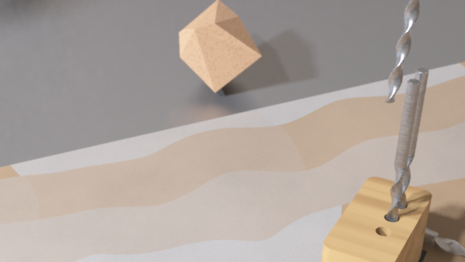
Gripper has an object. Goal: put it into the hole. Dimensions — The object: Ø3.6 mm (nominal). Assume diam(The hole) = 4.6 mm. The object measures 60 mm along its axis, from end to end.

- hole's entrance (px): [383, 231]
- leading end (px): [390, 101]
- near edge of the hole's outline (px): [382, 236]
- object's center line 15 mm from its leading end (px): [403, 47]
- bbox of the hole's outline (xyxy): [375, 226, 391, 236]
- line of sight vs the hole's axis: 55°
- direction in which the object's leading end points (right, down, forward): [-0.14, 0.87, 0.47]
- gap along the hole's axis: 42.4 mm
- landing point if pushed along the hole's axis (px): [370, 231]
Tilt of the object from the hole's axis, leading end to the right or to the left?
left
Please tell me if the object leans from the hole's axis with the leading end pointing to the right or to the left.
left
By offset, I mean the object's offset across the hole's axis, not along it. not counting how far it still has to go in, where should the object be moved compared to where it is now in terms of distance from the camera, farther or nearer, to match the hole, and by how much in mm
farther, 1.2 mm
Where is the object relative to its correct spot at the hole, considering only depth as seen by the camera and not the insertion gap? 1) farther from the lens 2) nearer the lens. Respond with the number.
2
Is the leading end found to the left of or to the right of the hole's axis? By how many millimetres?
3.6 mm left
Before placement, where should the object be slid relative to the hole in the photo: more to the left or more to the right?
It should be slid more to the right.
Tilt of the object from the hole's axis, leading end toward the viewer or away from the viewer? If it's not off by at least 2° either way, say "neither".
toward
